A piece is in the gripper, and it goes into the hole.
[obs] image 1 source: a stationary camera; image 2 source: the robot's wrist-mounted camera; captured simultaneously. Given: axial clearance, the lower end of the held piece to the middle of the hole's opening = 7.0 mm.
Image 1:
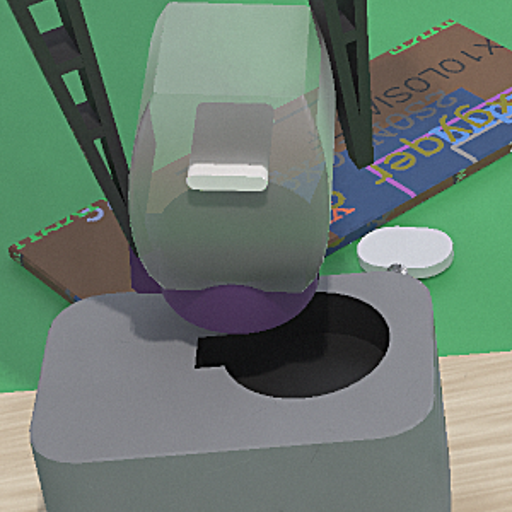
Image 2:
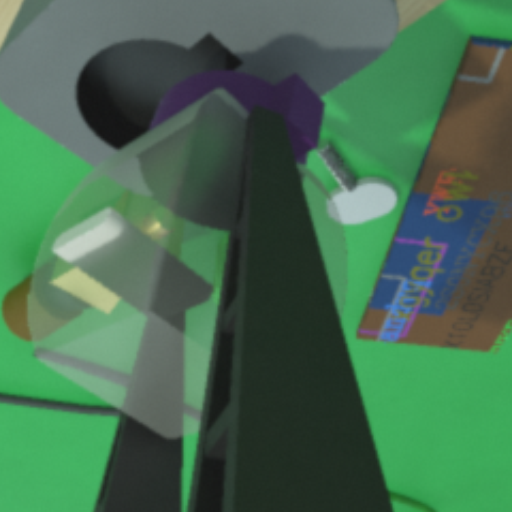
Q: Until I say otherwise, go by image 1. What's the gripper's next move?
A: Swing the piece's tail end 6° to the left and 5° away from the viewer, pivoting on its tip. Move the piece 10.0 mm to the right and 12.0 mm toward the viewer. Then slide it straight in.
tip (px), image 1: [239, 282]
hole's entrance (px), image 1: [306, 343]
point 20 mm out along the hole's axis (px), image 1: [292, 253]
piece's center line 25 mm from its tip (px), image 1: [236, 174]
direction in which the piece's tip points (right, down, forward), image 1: [-0.03, 0.80, 0.60]
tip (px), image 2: [233, 129]
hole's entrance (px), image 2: [154, 104]
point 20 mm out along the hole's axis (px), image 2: [139, 178]
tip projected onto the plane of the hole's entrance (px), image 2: [236, 105]
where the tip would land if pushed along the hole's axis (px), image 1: [244, 312]
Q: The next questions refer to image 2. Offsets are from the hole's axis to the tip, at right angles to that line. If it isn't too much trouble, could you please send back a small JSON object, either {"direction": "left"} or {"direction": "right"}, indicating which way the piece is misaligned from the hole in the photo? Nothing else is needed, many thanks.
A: {"direction": "right"}
